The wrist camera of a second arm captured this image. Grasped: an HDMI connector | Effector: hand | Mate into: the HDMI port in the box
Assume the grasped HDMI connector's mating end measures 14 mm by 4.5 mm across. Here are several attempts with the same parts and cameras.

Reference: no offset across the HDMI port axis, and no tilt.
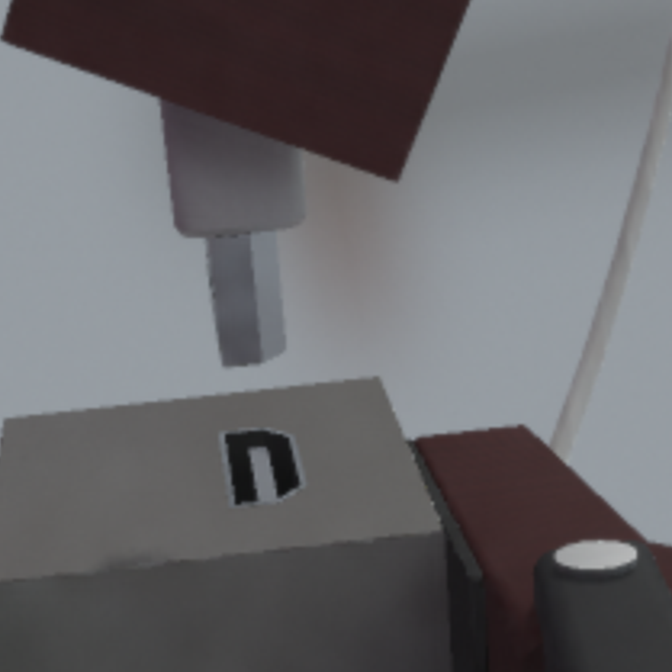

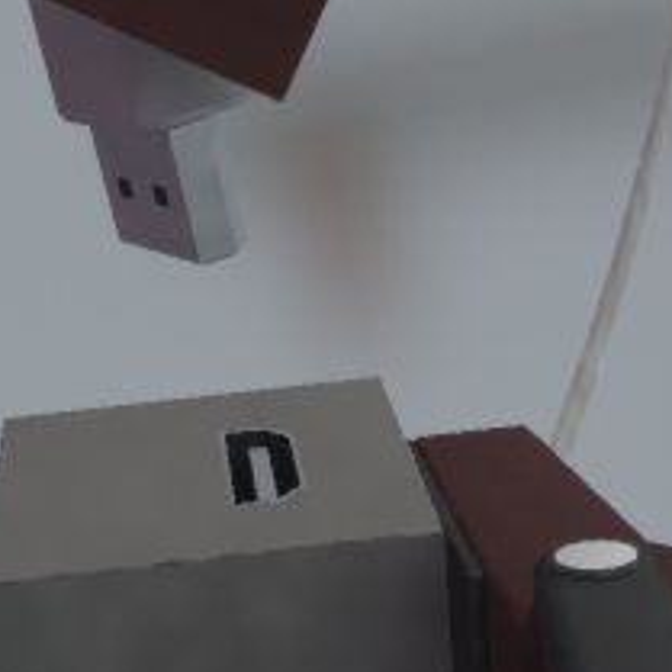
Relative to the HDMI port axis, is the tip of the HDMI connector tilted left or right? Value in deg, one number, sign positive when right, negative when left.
7
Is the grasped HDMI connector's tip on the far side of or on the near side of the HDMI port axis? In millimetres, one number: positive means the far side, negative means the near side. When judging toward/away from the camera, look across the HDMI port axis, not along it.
0
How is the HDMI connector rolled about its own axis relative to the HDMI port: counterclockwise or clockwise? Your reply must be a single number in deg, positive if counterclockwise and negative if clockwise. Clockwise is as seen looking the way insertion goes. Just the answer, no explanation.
23
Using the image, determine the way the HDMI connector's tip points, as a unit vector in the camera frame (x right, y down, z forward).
[0.21, 0.87, 0.44]

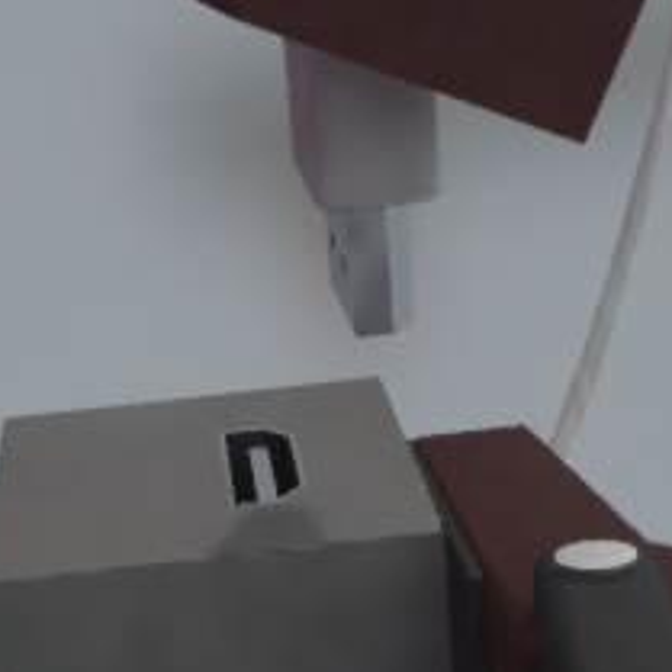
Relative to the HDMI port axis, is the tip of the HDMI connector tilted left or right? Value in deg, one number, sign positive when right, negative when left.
0
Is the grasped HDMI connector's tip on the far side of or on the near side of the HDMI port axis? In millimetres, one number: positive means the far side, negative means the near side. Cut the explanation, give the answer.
5
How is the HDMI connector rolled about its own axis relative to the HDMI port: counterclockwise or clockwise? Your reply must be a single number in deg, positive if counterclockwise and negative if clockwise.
1
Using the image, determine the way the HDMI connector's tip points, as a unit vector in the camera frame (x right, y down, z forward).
[0.08, 0.88, 0.46]

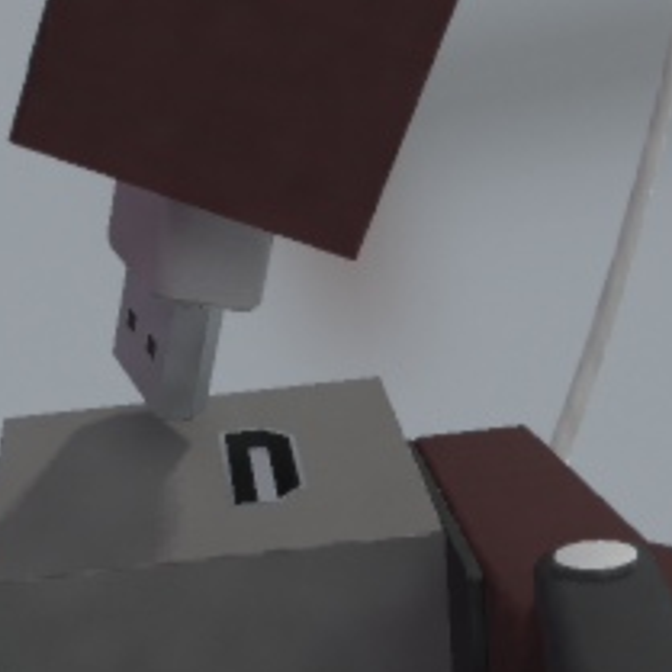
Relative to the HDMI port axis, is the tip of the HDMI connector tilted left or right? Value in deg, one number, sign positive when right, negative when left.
-17
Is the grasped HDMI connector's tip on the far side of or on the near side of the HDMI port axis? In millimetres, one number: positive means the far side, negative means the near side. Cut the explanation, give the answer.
13
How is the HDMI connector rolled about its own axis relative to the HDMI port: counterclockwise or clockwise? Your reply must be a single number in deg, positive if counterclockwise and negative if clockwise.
13
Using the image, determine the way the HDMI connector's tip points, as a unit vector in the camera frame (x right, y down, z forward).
[-0.20, 0.88, 0.43]

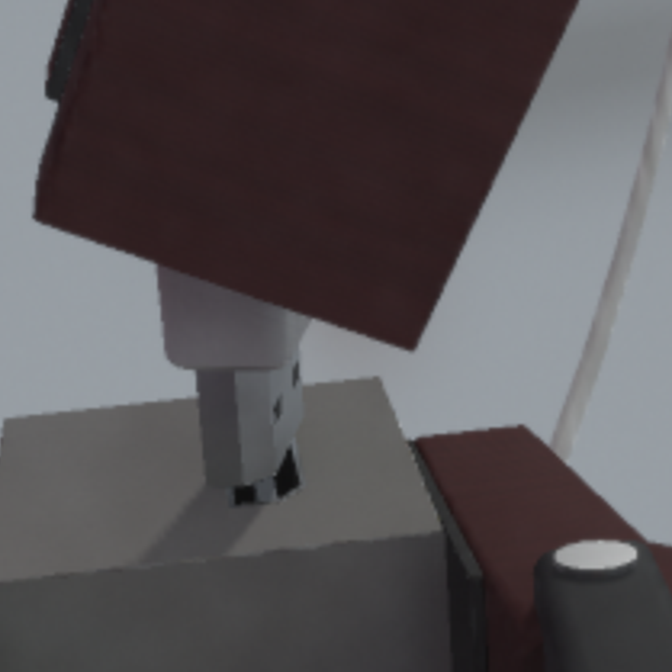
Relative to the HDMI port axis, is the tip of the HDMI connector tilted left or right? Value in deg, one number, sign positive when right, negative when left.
-1
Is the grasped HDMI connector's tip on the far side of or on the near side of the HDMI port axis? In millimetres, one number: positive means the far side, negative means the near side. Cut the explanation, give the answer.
0
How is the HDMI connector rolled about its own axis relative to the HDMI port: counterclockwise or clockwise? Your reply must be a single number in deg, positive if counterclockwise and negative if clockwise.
-17
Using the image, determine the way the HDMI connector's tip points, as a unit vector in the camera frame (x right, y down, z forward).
[0.06, 0.85, 0.53]
